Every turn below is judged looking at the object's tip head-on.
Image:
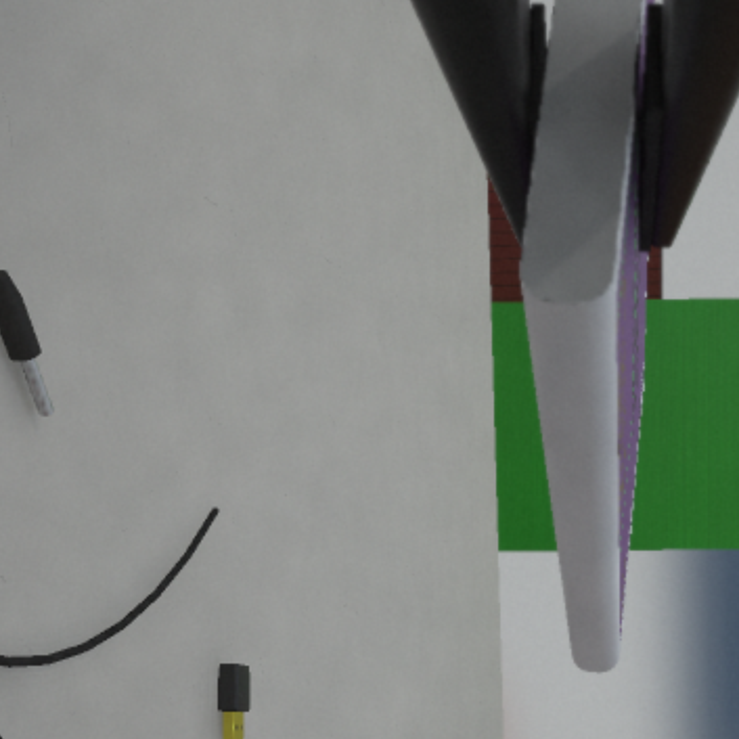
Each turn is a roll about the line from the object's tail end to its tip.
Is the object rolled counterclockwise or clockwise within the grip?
counterclockwise

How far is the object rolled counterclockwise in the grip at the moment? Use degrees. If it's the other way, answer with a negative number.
5

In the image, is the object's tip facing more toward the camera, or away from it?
away
